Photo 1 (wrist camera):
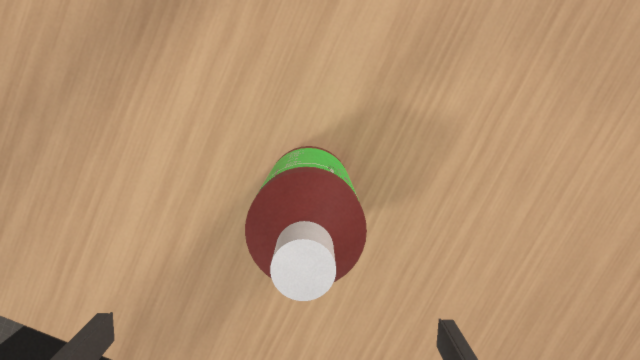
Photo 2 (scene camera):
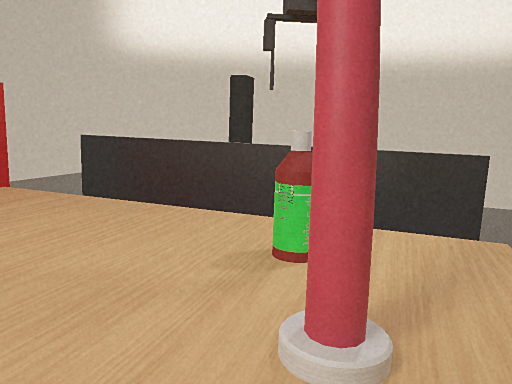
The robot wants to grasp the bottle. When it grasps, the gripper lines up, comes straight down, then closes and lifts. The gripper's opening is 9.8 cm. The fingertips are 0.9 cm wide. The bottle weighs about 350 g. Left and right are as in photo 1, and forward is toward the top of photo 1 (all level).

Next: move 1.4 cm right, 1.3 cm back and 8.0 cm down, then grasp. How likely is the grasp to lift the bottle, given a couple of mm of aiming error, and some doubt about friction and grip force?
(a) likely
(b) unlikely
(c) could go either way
c

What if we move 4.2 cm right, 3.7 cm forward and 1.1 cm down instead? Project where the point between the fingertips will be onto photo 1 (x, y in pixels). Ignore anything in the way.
[411, 201]

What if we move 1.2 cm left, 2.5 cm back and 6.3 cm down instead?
[262, 305]

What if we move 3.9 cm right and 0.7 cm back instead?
[404, 348]

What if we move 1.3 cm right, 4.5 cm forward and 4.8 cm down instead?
[318, 159]

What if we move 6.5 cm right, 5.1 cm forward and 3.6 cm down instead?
[462, 148]

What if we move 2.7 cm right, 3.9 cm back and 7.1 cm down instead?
[347, 325]
